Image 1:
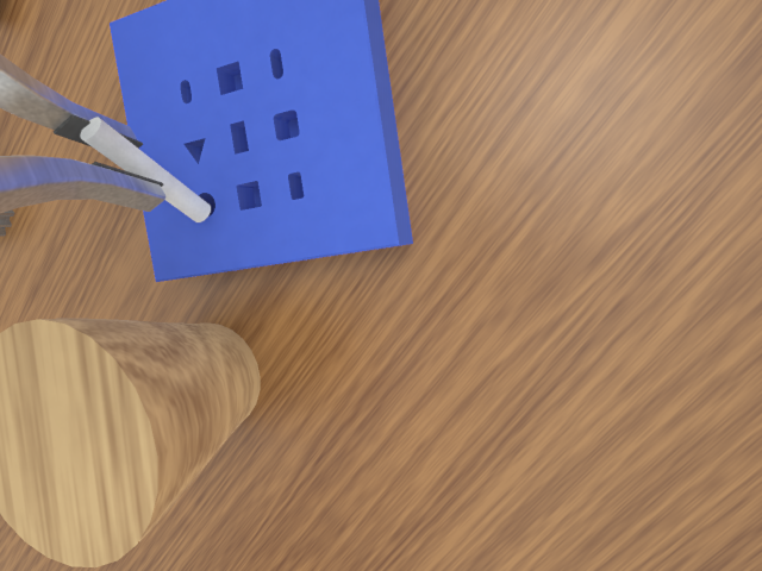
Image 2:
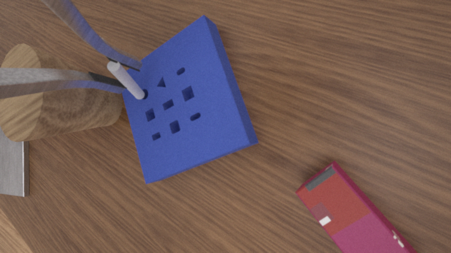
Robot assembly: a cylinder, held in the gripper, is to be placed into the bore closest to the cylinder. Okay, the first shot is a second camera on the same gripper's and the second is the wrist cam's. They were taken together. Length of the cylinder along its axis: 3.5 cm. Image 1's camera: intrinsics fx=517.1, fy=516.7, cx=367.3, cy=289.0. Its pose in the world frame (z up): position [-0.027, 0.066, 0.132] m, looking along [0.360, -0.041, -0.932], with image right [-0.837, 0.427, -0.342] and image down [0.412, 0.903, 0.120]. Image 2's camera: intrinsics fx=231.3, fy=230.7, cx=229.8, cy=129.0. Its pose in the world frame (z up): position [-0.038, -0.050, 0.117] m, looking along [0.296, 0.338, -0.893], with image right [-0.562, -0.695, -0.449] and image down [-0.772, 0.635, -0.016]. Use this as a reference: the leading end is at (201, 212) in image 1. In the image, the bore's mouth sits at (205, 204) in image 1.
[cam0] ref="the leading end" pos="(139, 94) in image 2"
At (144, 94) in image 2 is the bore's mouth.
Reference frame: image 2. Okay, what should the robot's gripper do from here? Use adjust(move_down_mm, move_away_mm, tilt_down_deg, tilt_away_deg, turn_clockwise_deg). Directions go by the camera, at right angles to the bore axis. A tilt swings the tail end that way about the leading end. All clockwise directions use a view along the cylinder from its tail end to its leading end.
adjust(-0.9, -2.0, 19, 25, 0)
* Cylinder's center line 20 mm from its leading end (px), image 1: (144, 169)
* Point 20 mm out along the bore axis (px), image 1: (151, 202)
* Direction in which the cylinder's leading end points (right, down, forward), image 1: [0.42, 0.39, 0.82]
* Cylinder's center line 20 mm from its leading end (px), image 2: (126, 80)
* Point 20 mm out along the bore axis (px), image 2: (115, 88)
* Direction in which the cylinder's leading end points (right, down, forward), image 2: [-0.02, 0.25, 0.97]
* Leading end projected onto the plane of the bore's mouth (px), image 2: (141, 95)
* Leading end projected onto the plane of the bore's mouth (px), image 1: (205, 212)
